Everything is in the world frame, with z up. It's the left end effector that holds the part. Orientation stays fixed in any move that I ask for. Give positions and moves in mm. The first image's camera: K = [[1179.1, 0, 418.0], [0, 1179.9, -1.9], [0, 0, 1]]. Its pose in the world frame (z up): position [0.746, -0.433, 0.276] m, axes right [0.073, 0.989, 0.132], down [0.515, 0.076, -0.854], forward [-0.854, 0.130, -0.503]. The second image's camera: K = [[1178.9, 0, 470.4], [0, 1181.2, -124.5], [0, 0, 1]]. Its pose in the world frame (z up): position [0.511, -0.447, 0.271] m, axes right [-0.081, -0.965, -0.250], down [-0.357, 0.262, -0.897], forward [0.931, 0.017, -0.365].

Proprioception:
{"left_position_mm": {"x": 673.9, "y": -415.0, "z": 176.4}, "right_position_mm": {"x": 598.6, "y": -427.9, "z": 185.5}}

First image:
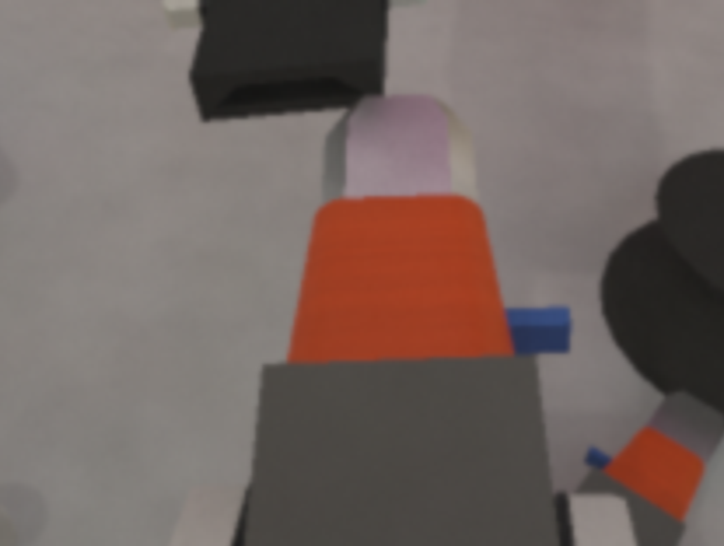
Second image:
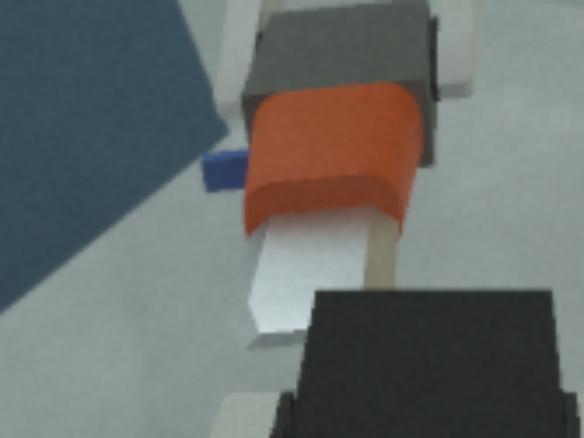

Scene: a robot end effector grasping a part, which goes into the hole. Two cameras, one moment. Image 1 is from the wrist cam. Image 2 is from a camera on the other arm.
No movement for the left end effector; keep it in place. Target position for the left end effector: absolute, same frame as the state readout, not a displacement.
{"x": 673.9, "y": -415.0, "z": 176.4}
